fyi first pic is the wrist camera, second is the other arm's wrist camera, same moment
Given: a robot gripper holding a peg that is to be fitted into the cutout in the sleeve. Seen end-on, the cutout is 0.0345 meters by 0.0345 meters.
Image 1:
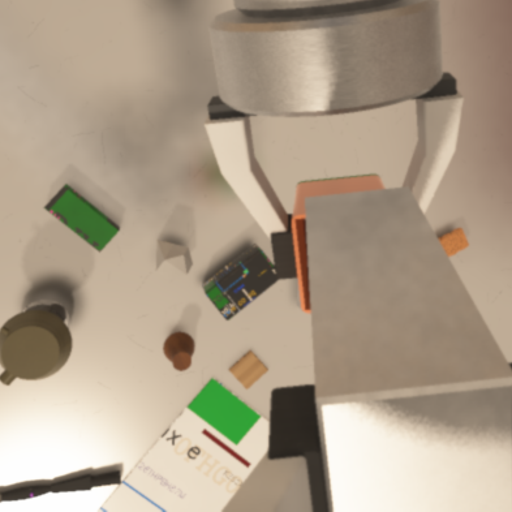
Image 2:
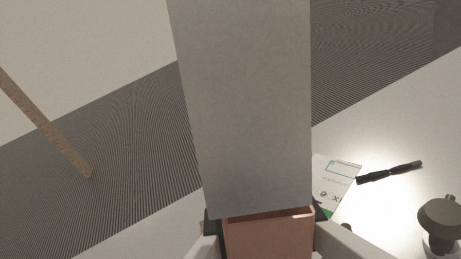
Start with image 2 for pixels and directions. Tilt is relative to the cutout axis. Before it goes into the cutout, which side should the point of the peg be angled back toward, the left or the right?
It should be angled back toward the left.
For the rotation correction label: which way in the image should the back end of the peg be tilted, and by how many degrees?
Right, 2°
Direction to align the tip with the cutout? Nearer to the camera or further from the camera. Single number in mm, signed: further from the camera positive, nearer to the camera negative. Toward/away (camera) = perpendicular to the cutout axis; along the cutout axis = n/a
11.8
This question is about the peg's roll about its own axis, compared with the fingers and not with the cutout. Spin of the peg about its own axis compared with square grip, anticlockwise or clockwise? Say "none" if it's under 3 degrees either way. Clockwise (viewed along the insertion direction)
none
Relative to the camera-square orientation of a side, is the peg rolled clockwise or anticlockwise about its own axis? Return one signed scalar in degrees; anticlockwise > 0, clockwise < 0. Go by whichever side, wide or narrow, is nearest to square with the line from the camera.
5
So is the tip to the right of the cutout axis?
No
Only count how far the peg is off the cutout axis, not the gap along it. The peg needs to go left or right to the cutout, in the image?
Right
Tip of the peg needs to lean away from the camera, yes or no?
Yes
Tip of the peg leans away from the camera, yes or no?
No
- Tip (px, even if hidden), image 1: x=360, y=239
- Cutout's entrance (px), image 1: x=348, y=260
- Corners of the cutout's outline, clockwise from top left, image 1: x=294, y=219, x=392, y=209, x=399, y=301, x=305, y=310
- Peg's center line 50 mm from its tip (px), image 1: x=378, y=309
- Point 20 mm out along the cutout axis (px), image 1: x=350, y=280
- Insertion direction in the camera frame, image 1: [0.00, -0.21, 0.98]
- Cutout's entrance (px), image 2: x=261, y=189
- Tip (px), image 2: x=253, y=185
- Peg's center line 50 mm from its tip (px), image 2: x=238, y=53
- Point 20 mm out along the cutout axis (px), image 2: x=259, y=152
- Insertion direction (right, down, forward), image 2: [0.09, 0.89, 0.45]
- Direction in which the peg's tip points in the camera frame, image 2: [0.13, 0.92, 0.37]
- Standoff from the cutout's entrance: 12.3 mm
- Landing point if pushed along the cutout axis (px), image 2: x=255, y=209
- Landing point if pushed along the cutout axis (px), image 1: x=358, y=229
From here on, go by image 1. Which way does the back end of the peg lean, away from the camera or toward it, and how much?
Away from the camera, 5 degrees.
